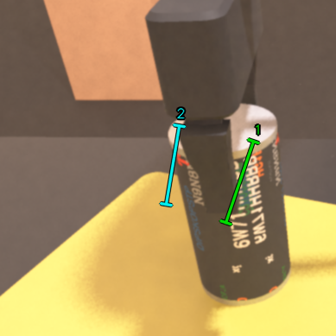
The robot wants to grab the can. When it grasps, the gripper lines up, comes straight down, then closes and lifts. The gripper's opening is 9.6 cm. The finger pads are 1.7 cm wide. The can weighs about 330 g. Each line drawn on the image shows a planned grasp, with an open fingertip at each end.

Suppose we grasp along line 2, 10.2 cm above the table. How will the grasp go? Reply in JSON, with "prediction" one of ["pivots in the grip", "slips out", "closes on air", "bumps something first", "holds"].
{"prediction": "slips out"}
